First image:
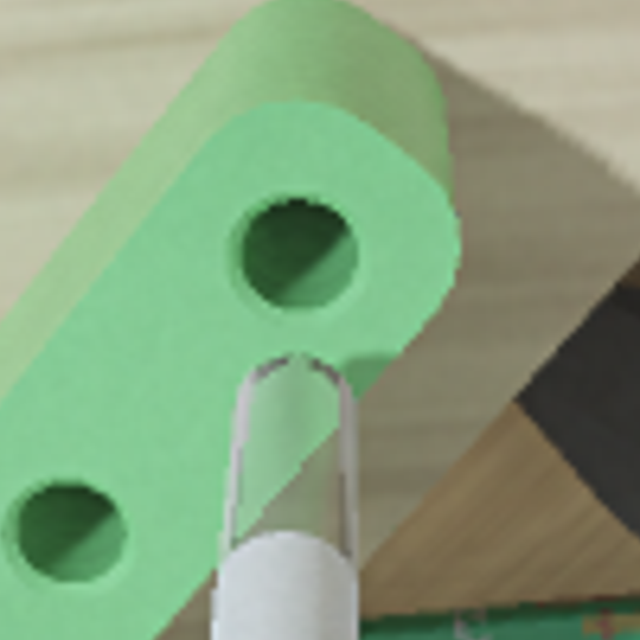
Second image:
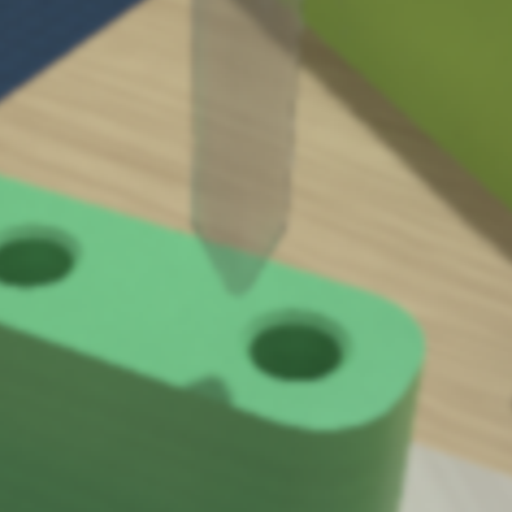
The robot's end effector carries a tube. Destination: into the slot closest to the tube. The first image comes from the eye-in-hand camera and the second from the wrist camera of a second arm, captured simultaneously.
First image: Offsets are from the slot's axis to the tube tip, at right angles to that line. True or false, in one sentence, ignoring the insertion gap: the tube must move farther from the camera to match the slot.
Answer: False, it must not move farther from the camera.

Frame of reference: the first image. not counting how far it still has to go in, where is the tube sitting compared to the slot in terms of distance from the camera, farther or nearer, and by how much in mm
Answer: farther, 6.1 mm
